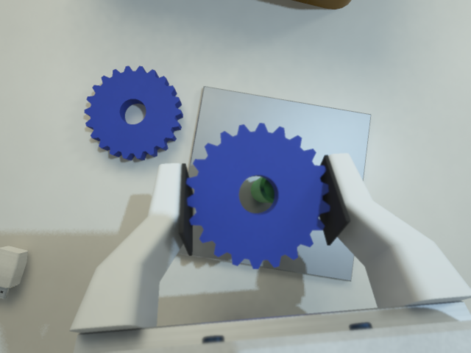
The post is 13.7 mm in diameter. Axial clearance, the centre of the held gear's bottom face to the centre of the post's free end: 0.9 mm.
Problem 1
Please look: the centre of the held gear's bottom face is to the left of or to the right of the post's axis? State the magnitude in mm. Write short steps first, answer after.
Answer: Leading end at [256, 194], post at [277, 186]
Gap along the axis ≈ 0.9 mm
Pushed straight on, it lands at [256, 194]
Its miss has a component of 21.4 px to the left
Scale that way ≈ 2.49 px/mm
Offset = 21.4 / 2.49 = 8.6 mm
Final answer: Left, 8.6 mm

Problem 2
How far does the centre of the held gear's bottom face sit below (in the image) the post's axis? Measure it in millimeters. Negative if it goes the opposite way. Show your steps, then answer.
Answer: Leading end at [256, 194], post at [277, 186]
Gap along the axis ≈ 0.9 mm
Pushed straight on, it lands at [256, 194]
Its miss has a component of 8.3 px toward the bottom of the picture
Scale that way ≈ 2.5 px/mm
Offset = 8.3 / 2.5 = 3.3 mm
Final answer: +3.3

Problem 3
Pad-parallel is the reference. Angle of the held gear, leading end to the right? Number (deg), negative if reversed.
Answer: 0

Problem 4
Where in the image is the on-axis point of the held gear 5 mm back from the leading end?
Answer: [257, 194]

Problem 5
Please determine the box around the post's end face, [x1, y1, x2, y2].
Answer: [264, 173, 290, 199]

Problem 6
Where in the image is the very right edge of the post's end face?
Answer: [290, 186]

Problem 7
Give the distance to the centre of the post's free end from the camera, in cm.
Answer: 11.0 cm

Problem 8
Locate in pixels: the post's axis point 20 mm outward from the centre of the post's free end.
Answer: [288, 183]

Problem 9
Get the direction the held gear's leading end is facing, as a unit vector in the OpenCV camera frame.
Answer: [-0.04, 0.06, 1.00]
